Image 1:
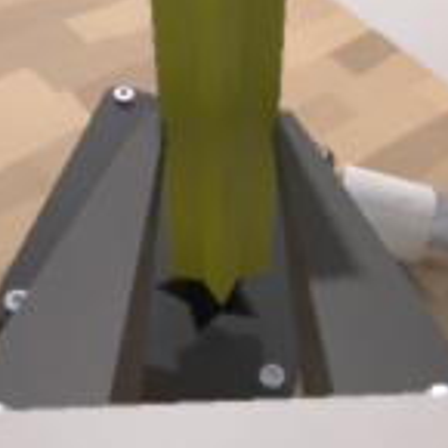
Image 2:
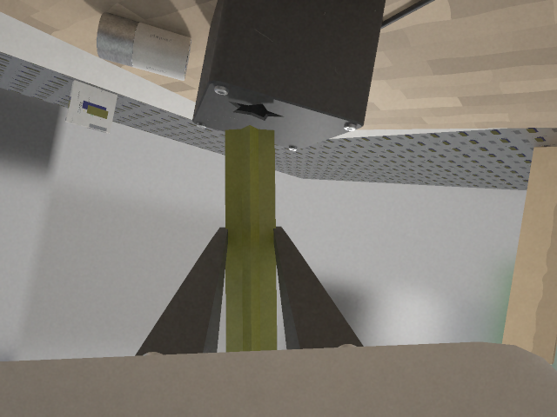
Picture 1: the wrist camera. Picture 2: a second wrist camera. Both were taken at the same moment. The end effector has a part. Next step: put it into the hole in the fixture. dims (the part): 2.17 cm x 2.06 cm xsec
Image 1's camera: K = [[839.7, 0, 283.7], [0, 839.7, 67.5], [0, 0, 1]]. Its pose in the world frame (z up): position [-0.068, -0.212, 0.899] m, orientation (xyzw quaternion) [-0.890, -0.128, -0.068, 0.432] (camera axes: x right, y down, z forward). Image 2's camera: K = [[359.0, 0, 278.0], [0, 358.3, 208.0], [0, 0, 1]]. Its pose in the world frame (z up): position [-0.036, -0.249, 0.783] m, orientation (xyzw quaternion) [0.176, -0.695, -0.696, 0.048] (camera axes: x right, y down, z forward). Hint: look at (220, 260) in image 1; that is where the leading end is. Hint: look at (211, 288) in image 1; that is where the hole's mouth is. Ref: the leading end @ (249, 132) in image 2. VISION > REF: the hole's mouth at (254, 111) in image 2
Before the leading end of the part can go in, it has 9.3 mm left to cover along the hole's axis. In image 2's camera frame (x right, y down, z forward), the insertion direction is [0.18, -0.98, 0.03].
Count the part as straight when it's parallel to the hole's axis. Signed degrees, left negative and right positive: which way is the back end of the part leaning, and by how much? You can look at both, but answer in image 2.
+11°

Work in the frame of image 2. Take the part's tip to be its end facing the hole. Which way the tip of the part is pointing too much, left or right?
It points too much to the left.

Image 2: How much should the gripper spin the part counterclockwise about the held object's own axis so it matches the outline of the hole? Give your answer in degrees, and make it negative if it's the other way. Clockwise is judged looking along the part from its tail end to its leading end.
-15

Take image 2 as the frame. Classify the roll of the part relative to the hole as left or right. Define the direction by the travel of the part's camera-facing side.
Left

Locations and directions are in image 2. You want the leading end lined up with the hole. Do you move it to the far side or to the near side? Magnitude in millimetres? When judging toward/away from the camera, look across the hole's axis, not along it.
Near side, 1.0 mm

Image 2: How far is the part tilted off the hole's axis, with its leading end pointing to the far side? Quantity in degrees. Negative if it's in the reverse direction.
3

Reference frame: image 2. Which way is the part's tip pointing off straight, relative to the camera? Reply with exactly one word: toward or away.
away
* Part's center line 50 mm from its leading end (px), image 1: (219, 101)
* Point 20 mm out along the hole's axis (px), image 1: (228, 233)
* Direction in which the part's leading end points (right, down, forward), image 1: [-0.05, 0.74, 0.67]
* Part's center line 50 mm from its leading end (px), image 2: (250, 244)
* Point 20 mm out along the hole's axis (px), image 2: (246, 155)
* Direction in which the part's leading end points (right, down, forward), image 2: [-0.01, -1.00, 0.05]
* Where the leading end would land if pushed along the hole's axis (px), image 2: (253, 111)
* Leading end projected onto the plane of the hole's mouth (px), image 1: (213, 284)
